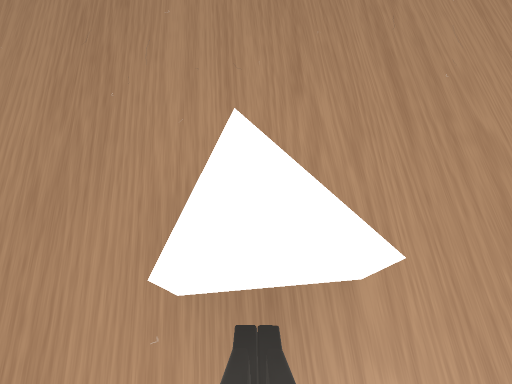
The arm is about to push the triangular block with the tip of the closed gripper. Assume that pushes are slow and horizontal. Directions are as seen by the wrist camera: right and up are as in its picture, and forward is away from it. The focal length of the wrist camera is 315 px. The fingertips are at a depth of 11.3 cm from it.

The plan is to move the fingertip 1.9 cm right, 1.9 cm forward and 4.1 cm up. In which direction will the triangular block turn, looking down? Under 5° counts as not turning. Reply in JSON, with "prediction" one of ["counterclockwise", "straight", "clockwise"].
{"prediction": "counterclockwise"}
